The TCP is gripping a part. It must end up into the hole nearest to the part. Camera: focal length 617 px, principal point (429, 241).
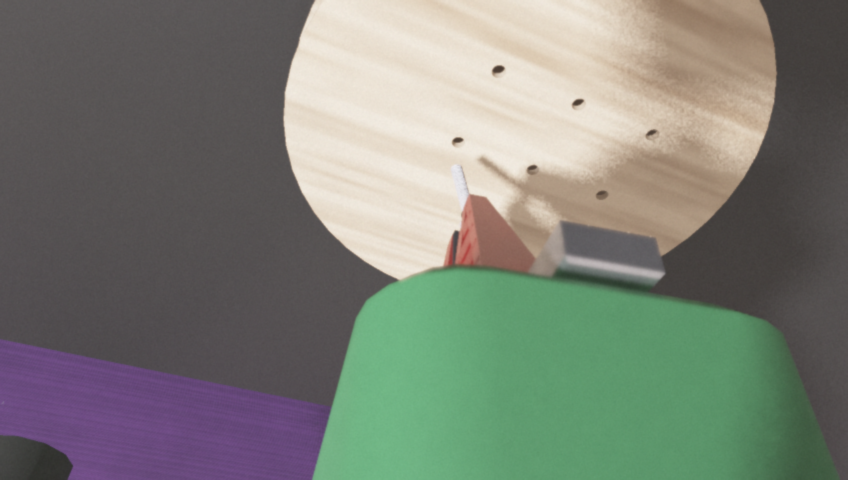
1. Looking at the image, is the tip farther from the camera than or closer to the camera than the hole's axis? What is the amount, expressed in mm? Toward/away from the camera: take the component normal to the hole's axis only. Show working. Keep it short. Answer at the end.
Tip at (456, 168), hole at (458, 142)
Gap along the axis ≈ 13.8 mm
Pushed straight in, it lands at (455, 136)
Its miss has a component of 6.1 px closer to the camera
Scale that way ≈ 3.08 px/mm
Offset = 6.1 / 3.08 = 2.0 mm
=> 2.0 mm closer
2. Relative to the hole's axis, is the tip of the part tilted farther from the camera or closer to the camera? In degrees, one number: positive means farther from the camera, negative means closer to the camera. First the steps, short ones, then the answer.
Tip at (456, 168)
10 mm back along its center line: (464, 196)
If it were straight, that would be at (457, 194)
The difference has a component of 2.7 px farther from the camera
At about 3.17 px/mm, that's 2.7 / 3.17 = 0.9 mm
Its back end leans asin(0.9 / 10) = 5° that way, so its tip points closer to the camera
=> -5
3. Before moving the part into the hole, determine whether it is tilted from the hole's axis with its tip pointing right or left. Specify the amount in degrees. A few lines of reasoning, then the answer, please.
Tip at (456, 168)
10 mm back along its center line: (464, 196)
If it were straight, that would be at (457, 194)
The difference has a component of 6.5 px right
At about 4.17 px/mm, that's 6.5 / 4.17 = 1.6 mm
Its back end leans asin(1.6 / 10) = 9° that way, so its tip points left
=> 9° left
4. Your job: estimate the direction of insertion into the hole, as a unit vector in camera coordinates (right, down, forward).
[0.01, -0.71, 0.71]
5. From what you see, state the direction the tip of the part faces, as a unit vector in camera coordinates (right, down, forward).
[-0.15, -0.75, 0.64]
